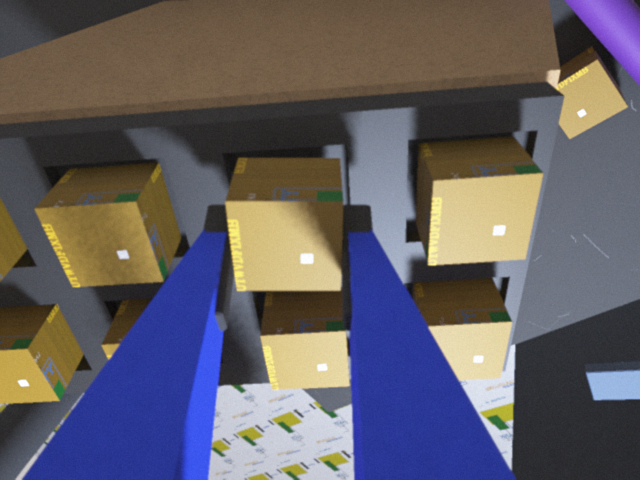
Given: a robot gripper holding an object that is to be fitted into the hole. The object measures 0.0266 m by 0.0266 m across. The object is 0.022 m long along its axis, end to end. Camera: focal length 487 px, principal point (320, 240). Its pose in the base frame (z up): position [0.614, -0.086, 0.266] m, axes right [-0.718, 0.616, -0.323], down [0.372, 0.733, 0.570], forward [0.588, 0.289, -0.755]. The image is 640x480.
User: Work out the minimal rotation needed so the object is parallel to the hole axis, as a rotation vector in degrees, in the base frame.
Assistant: [0, 0, 0]
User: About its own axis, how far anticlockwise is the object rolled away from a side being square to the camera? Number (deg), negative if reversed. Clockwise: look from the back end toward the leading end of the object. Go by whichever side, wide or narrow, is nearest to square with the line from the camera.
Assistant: 7
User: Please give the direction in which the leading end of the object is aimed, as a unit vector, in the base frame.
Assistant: [0.26, -0.19, -0.95]
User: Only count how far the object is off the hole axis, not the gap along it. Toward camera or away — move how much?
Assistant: 4.2 mm away from the camera.
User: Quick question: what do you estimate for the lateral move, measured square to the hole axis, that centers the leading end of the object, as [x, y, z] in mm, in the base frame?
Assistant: [2.9, 3.1, 0.2]
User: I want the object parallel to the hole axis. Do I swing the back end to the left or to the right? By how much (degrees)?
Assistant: 0 deg
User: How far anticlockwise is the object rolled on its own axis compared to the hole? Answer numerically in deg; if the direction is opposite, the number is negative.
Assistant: -5
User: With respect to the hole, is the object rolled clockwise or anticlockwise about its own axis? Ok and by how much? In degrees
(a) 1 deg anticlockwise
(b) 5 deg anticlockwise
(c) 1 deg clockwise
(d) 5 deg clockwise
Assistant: d
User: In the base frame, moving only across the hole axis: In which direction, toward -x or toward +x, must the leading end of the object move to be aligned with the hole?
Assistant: +x
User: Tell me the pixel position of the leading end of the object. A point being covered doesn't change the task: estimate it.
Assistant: (291, 201)
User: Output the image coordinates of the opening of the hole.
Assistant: (291, 202)
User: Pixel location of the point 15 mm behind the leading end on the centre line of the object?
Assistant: (288, 232)
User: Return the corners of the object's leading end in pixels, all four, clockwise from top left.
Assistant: (238, 157), (340, 157), (338, 240), (247, 240)
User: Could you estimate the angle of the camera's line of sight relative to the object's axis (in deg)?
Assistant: 31
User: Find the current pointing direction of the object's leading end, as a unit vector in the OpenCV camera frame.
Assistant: [0.00, -0.58, 0.81]
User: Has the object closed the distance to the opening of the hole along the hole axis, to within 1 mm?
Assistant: No
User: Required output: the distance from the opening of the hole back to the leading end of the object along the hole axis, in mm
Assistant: 6.4
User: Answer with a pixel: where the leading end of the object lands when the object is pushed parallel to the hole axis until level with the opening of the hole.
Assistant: (292, 190)
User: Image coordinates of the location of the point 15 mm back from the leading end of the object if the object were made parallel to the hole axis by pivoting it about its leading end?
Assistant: (288, 232)
